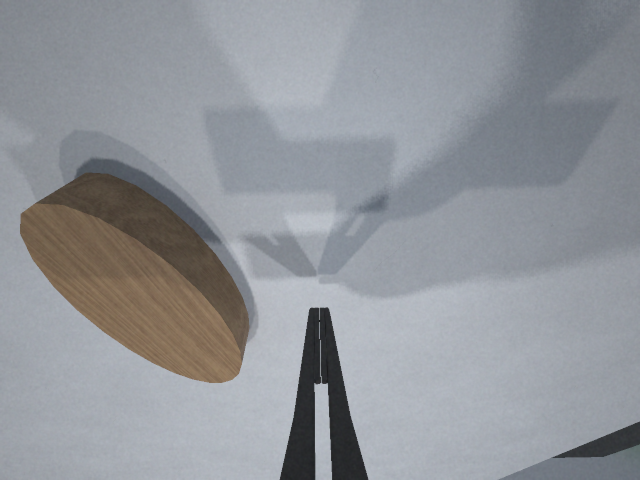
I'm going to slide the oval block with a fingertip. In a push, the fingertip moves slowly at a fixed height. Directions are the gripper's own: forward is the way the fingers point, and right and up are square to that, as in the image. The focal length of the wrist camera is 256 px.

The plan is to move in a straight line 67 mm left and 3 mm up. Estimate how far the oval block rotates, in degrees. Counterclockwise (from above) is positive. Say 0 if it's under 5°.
0
